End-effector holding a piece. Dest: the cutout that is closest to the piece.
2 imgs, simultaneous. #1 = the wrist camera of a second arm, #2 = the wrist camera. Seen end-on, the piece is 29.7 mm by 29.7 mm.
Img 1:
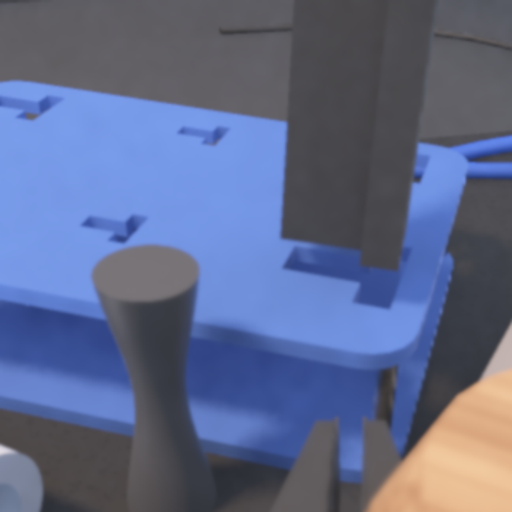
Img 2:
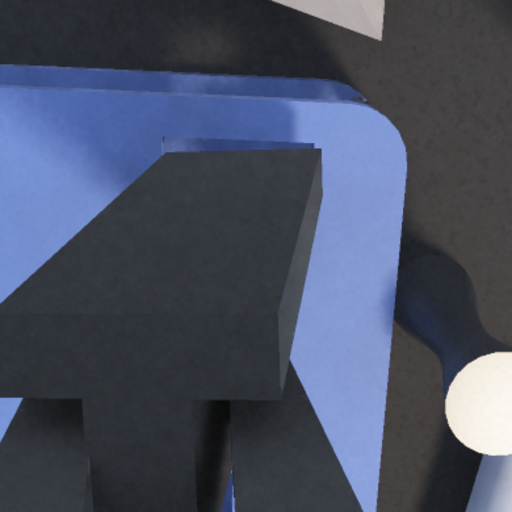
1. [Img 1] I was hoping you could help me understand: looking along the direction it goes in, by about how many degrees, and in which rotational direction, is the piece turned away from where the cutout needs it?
6° counterclockwise
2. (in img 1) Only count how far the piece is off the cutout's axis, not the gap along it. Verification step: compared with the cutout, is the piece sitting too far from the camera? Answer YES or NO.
NO
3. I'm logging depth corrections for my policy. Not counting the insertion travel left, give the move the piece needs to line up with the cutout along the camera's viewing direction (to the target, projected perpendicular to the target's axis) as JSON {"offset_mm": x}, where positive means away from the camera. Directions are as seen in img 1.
{"offset_mm": 1.9}
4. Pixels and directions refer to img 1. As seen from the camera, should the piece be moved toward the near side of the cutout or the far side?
far
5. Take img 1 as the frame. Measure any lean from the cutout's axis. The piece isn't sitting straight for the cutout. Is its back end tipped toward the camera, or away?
Away
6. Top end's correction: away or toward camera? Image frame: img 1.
toward
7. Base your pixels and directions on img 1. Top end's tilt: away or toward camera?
away
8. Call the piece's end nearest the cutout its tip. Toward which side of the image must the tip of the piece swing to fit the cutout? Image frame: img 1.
Right
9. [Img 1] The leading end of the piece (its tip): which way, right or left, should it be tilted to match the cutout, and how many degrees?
Right, 2°
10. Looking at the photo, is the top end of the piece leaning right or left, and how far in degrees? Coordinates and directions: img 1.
Right, 2°
